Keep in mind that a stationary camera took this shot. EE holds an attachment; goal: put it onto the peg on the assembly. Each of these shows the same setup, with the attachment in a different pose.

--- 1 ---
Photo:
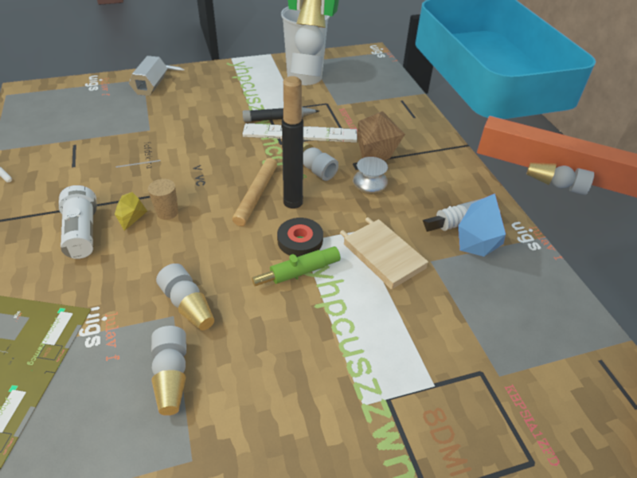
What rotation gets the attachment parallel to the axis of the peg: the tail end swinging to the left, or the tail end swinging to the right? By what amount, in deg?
6 degrees left
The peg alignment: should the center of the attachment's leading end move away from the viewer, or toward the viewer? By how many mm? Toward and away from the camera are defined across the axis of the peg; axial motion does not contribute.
2.2 mm away
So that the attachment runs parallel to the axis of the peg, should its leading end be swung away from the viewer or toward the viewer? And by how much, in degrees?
26 degrees away
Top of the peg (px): (292, 79)
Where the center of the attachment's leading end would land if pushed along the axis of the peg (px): (305, 81)
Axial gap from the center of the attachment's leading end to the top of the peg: 5.4 mm

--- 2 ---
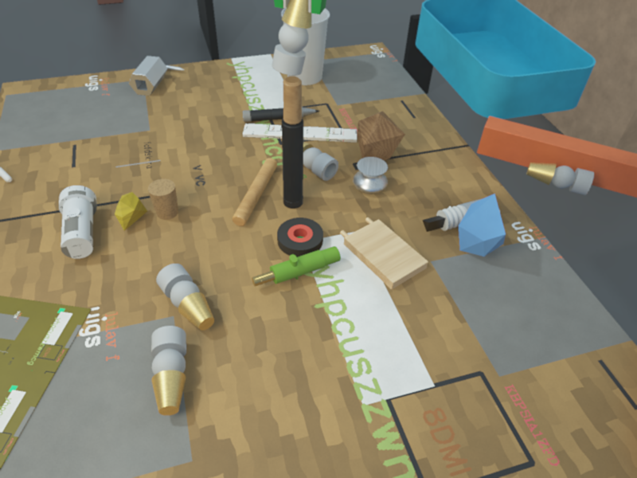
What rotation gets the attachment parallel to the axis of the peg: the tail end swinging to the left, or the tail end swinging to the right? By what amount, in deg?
13 degrees left
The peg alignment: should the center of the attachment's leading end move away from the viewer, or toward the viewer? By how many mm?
0.7 mm toward
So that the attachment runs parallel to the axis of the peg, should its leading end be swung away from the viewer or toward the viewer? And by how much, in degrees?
7 degrees away
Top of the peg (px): (292, 79)
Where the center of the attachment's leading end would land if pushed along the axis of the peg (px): (286, 78)
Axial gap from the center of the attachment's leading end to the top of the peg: 8.3 mm

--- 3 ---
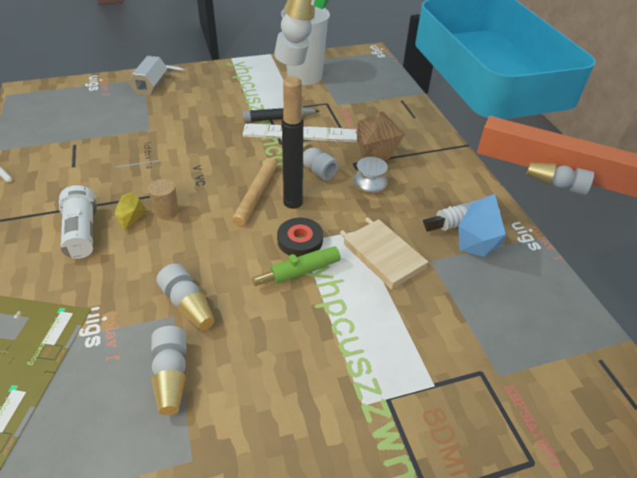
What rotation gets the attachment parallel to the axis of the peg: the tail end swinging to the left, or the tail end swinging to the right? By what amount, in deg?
12 degrees left
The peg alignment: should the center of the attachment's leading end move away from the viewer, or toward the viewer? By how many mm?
0.6 mm toward
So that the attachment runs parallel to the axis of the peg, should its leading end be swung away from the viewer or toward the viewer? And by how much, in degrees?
4 degrees toward
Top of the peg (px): (292, 79)
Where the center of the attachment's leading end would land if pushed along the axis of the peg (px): (289, 79)
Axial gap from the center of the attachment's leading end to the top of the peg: 18.1 mm

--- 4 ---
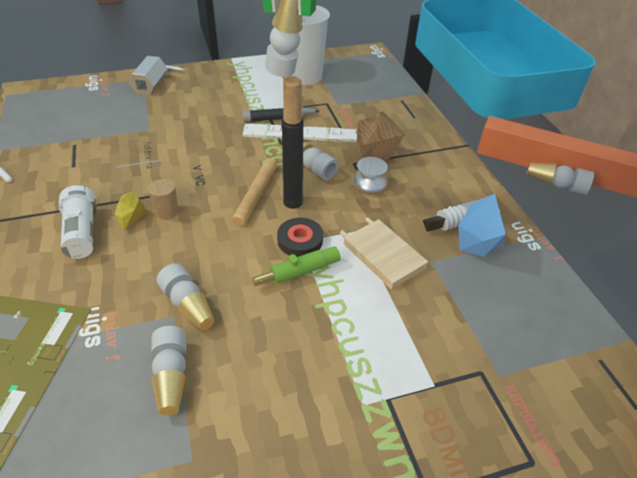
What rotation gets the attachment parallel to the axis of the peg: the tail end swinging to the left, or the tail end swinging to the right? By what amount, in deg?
10 degrees left
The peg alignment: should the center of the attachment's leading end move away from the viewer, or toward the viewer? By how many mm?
3.9 mm toward
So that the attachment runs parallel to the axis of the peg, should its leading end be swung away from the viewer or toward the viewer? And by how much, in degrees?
5 degrees toward
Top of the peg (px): (292, 79)
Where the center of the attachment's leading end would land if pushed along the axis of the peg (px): (280, 76)
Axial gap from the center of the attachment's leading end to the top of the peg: 7.4 mm

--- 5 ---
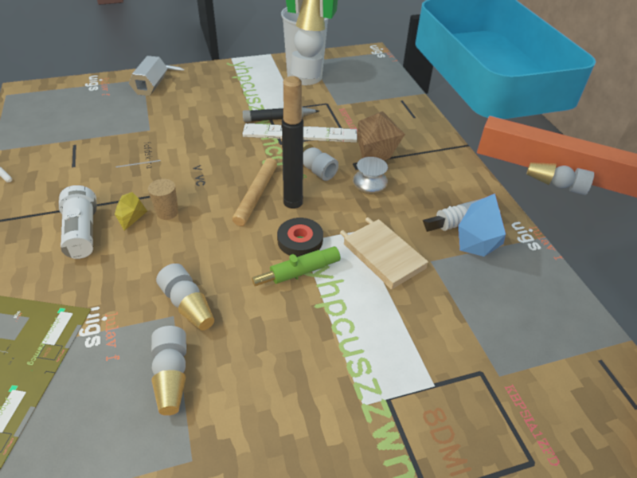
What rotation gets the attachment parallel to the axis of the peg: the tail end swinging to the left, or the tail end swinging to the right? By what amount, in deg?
6 degrees left
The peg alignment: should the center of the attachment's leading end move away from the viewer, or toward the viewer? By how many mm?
4.4 mm toward
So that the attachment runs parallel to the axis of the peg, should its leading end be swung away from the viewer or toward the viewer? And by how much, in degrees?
10 degrees away
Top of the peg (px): (292, 79)
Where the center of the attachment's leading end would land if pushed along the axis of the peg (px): (305, 76)
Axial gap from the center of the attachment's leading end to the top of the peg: 2.5 mm

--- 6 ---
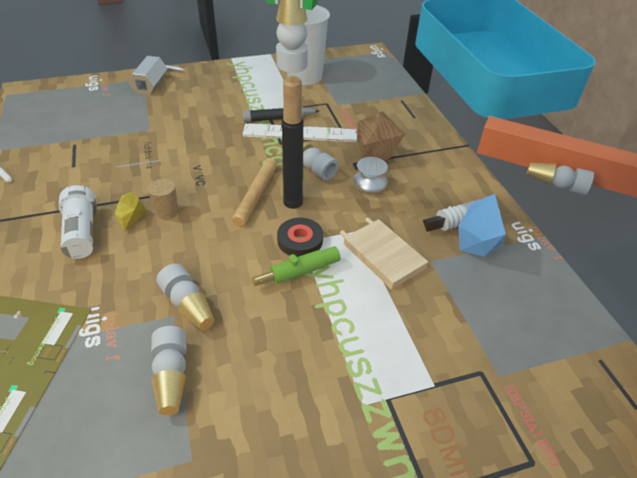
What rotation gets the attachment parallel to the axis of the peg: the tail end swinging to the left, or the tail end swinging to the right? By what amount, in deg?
0 degrees
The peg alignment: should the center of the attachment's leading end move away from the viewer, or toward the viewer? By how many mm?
0.0 mm
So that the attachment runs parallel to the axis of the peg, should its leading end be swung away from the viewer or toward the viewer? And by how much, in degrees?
0 degrees
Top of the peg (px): (292, 79)
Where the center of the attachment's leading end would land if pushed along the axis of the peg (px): (292, 79)
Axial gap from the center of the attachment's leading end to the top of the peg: 11.9 mm

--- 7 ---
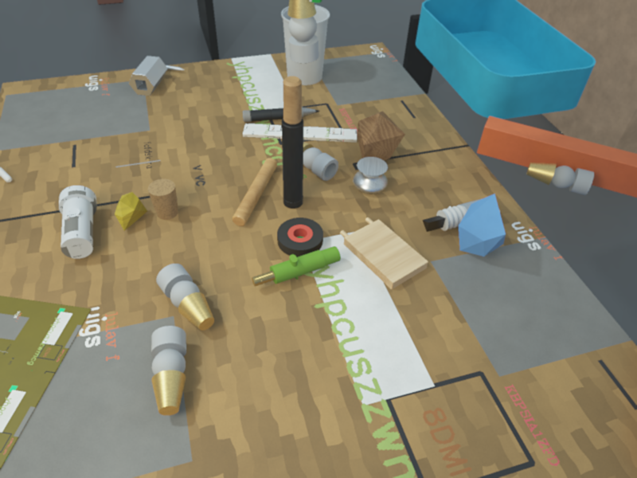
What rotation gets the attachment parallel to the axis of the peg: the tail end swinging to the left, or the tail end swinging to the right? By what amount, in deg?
4 degrees right
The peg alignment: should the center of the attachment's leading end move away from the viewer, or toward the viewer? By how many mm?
31.4 mm toward
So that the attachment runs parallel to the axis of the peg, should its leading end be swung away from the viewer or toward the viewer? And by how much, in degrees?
1 degree away
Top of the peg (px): (292, 79)
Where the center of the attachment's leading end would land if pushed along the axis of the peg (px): (304, 60)
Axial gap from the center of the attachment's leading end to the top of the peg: 3.3 mm

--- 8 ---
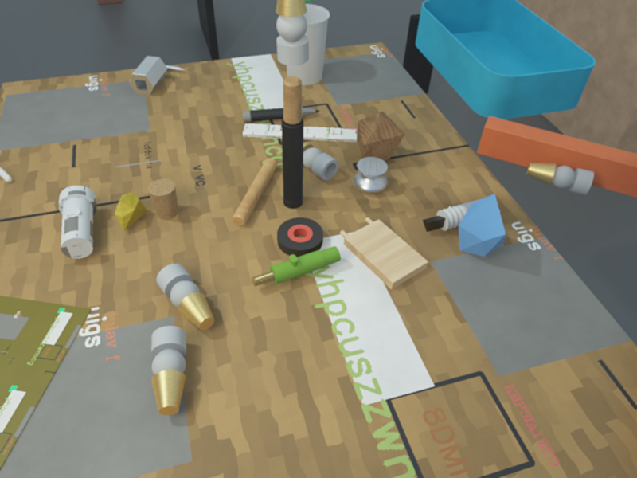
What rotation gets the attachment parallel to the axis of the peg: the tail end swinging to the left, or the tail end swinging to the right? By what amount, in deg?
2 degrees right
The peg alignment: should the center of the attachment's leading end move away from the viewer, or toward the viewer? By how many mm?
1.4 mm away
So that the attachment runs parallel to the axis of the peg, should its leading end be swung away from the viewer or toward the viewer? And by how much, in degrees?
1 degree away
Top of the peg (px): (292, 79)
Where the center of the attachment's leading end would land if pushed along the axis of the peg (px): (293, 80)
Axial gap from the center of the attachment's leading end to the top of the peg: 18.1 mm
